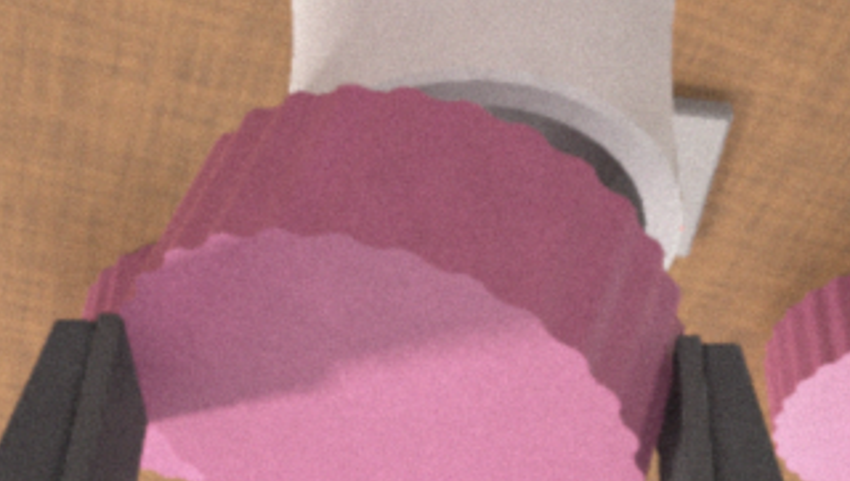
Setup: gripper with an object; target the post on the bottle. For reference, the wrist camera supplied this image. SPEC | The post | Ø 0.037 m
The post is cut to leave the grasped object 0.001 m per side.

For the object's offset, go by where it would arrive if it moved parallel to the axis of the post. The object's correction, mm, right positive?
4 mm

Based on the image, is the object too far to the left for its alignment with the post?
Yes

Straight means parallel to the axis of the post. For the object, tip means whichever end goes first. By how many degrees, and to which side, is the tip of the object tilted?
15° to the right

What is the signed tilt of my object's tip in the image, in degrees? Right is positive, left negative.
15°
